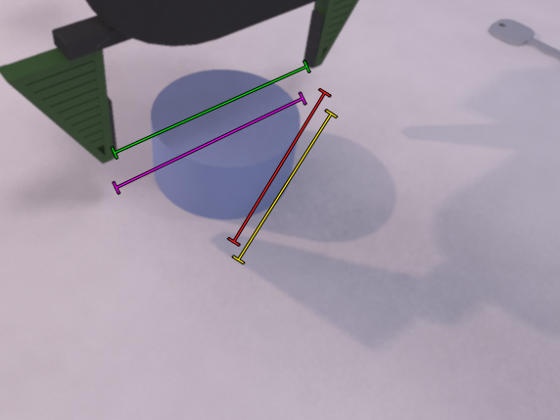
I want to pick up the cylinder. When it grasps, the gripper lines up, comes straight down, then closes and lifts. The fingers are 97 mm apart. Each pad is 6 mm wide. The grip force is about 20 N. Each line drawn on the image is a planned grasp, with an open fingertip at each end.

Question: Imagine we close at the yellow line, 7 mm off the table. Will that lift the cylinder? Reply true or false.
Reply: false
